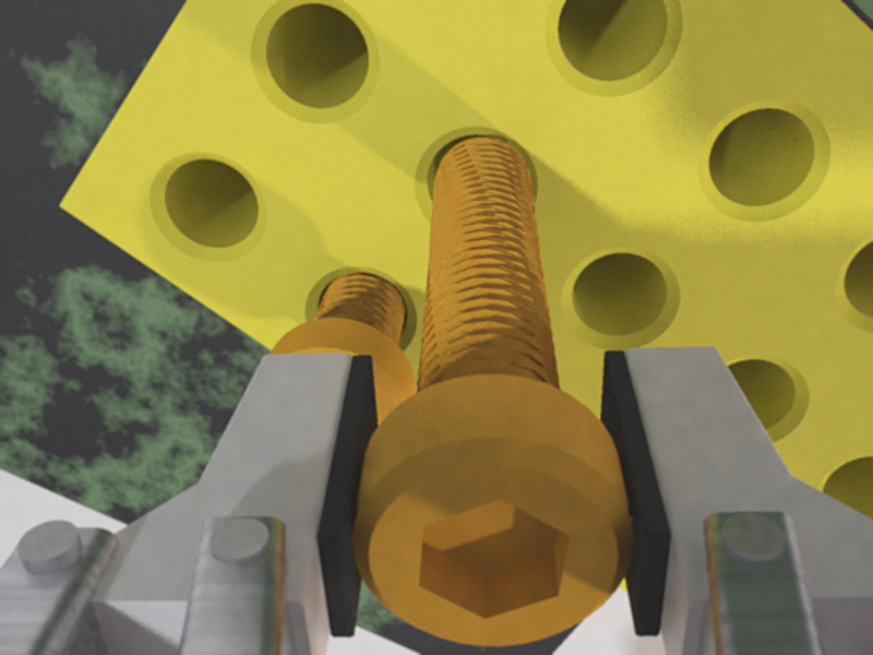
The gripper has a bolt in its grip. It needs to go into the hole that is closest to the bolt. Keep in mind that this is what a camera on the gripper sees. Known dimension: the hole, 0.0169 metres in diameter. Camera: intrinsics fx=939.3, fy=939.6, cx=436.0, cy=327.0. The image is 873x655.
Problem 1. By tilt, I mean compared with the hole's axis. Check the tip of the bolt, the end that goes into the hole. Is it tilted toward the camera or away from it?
Toward the camera

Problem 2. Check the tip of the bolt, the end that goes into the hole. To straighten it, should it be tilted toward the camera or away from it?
Away from it

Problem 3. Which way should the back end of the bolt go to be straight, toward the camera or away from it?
Toward the camera, by 2°.

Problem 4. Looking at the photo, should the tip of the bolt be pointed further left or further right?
It should be pointed further right.

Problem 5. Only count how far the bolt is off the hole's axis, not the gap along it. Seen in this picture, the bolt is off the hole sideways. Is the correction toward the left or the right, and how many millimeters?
Toward the left, 1.0 mm

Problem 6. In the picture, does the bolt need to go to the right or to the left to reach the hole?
It needs to go to the left.

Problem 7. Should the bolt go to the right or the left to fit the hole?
It should go to the left.

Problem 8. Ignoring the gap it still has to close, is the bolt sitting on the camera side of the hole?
Yes

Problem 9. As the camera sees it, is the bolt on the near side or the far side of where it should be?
the near side

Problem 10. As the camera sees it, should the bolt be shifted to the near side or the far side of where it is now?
the far side
